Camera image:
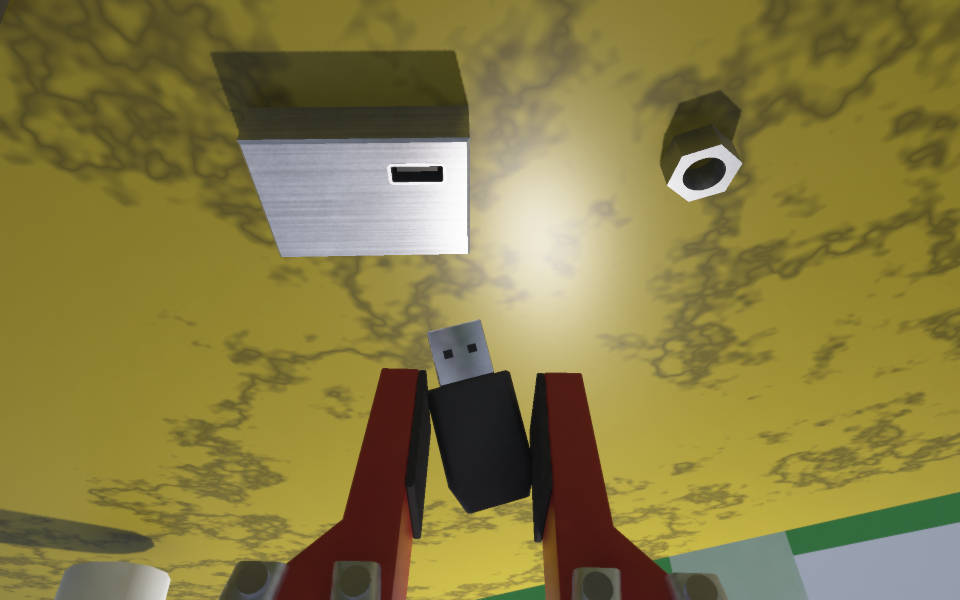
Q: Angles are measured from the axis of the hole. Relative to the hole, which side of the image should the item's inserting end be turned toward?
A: Right
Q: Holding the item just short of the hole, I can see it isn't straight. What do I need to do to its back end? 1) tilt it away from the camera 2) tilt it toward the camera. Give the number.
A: 2
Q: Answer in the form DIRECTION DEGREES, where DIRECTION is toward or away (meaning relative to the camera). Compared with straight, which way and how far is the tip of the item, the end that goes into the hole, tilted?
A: toward 29
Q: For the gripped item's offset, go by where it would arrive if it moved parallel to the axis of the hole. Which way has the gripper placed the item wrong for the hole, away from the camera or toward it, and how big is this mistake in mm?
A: Away from the camera, 12.9 mm.
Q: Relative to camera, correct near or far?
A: Near
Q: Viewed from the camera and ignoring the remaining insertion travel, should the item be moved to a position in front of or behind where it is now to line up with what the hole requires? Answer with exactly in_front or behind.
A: in_front
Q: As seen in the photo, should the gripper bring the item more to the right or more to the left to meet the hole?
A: It should bring it more to the left.
